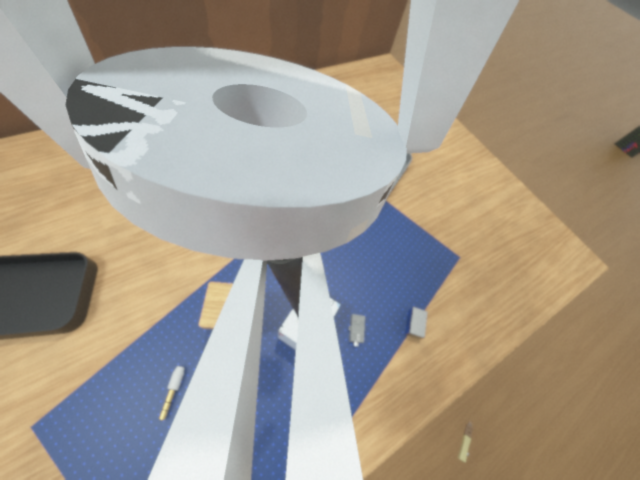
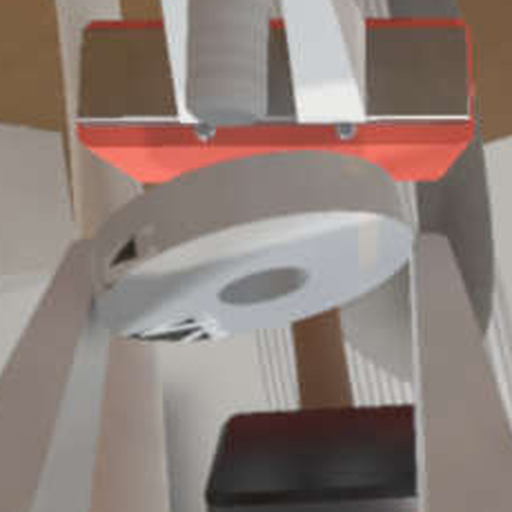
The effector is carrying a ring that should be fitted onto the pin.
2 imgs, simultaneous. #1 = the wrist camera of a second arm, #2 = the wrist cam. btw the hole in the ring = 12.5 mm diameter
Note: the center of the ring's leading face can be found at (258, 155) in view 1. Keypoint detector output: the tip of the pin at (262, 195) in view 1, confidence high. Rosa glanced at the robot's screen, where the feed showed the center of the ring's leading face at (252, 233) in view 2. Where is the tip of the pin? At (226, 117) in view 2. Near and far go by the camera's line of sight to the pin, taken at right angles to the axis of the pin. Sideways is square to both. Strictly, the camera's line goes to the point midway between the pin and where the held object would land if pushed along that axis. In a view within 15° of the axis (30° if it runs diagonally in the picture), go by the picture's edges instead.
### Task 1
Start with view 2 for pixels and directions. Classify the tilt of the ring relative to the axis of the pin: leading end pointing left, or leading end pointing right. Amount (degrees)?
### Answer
left, 12°

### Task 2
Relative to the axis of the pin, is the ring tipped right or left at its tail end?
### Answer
right

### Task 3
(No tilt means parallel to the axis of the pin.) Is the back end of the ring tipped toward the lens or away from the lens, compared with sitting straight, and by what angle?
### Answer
Toward the lens, 18°

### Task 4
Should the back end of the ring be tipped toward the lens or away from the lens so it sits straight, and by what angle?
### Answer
Away from the lens, 18°

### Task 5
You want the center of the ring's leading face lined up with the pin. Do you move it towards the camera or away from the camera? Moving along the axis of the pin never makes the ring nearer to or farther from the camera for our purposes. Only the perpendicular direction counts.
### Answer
towards

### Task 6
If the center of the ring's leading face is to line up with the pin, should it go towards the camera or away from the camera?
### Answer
towards
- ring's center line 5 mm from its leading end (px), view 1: (260, 124)
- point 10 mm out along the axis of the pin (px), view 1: (249, 162)
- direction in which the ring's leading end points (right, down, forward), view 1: [-0.22, 0.66, 0.72]
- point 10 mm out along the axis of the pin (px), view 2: (224, 191)
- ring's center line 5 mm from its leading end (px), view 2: (260, 266)
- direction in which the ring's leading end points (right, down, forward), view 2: [-0.27, -0.88, 0.38]
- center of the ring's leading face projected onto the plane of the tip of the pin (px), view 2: (253, 125)
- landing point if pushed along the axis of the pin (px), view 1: (276, 209)

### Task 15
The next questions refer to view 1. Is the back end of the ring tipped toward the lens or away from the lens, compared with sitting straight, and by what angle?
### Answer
Away from the lens, 9°
